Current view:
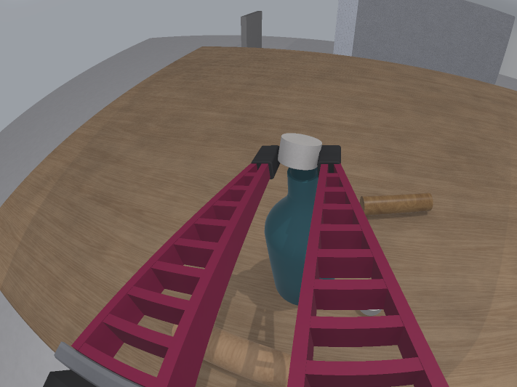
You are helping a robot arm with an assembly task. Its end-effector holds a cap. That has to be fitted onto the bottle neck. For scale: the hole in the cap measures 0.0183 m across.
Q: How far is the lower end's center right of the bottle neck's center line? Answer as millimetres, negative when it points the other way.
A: -3.1
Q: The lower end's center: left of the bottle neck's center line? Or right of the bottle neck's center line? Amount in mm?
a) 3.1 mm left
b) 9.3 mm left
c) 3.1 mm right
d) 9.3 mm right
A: a
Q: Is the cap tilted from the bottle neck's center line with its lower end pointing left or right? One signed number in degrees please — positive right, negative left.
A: -9.6
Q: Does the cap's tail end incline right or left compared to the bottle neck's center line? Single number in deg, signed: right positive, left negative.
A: 9.6
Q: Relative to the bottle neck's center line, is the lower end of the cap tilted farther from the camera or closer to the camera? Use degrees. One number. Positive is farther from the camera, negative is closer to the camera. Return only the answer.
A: -18.9
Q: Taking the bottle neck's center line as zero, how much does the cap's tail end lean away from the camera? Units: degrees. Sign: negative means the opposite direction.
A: 18.9
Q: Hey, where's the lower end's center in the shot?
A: [297, 162]
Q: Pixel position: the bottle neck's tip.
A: [303, 171]
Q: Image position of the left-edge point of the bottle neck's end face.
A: [287, 171]
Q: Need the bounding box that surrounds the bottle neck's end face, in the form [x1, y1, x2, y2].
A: [287, 161, 319, 182]
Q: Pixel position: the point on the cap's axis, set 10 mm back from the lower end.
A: [301, 143]
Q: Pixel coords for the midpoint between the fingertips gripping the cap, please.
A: [300, 153]
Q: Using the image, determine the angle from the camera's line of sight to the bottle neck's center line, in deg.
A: 49.4 degrees
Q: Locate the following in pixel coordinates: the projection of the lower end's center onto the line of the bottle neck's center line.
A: [303, 163]
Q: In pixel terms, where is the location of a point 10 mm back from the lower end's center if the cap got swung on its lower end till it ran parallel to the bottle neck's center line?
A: [297, 146]
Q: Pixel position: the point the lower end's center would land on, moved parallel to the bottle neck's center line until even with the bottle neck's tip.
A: [297, 170]
